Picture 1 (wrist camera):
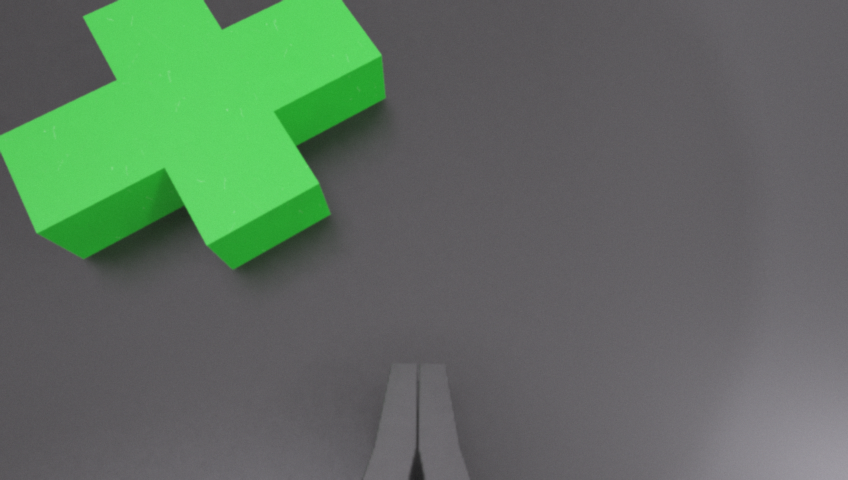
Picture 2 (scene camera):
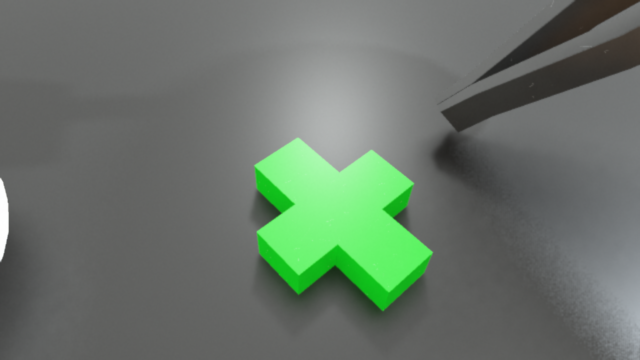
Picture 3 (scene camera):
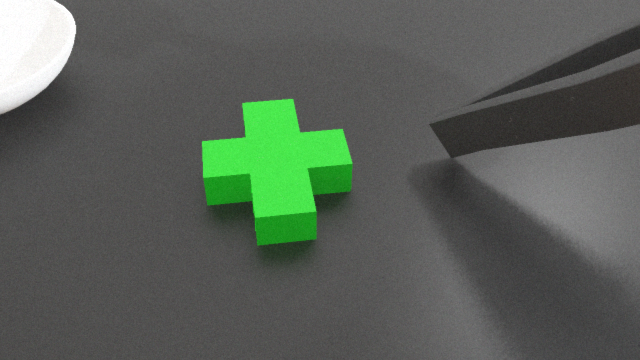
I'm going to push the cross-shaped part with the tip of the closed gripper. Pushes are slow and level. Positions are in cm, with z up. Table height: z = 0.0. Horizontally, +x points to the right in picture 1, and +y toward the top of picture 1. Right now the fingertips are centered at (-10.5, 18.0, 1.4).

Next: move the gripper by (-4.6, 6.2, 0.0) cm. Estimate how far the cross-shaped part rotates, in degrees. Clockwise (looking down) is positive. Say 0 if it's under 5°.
0

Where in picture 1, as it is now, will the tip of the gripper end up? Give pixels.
(232, 148)

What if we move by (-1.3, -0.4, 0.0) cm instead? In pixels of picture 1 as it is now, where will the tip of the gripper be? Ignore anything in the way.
(358, 424)
